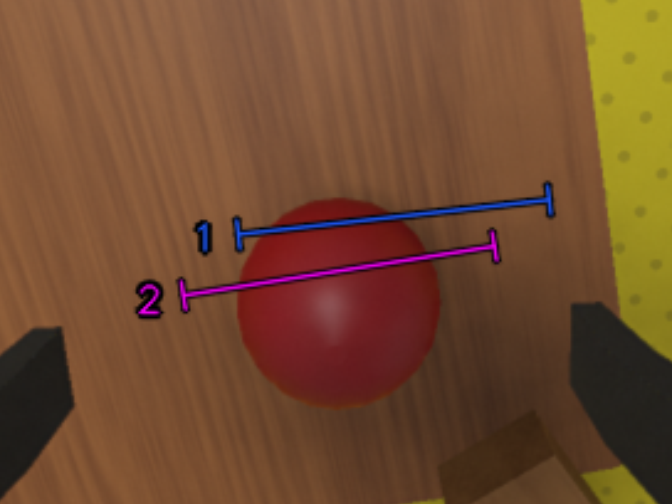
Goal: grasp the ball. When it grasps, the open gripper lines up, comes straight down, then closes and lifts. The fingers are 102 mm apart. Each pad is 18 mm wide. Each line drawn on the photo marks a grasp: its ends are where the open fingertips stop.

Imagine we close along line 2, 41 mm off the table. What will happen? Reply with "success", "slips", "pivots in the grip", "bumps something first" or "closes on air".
success
